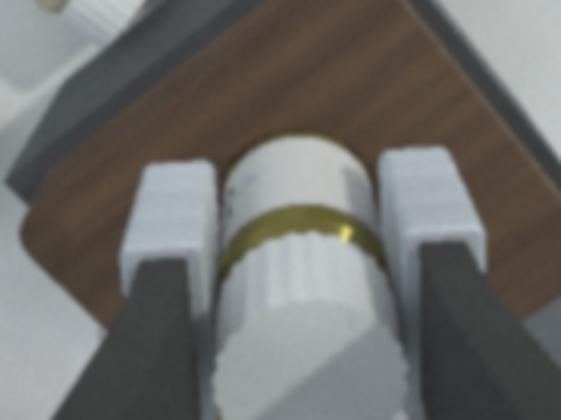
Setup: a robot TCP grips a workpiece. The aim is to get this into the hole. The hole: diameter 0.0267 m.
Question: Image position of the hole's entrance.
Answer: [296, 206]
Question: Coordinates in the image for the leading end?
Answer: [297, 191]
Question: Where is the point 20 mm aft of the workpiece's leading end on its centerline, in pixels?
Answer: [303, 271]
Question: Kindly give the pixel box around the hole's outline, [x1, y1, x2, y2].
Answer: [217, 134, 374, 274]
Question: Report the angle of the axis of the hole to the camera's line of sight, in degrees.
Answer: 32
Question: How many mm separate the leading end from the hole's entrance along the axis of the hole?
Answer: 7 mm
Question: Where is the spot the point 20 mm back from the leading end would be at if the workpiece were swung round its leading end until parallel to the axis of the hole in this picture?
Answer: [303, 271]
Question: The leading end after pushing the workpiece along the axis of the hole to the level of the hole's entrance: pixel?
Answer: [295, 168]
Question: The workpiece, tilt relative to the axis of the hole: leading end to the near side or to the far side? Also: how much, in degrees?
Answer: 0 deg
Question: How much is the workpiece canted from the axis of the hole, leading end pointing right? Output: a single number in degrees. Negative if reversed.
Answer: 0
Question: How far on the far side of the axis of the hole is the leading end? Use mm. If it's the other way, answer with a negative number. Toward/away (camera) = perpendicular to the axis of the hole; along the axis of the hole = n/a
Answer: -7
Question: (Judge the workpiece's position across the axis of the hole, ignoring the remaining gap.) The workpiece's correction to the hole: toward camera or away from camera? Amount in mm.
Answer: Away from camera, 7 mm.
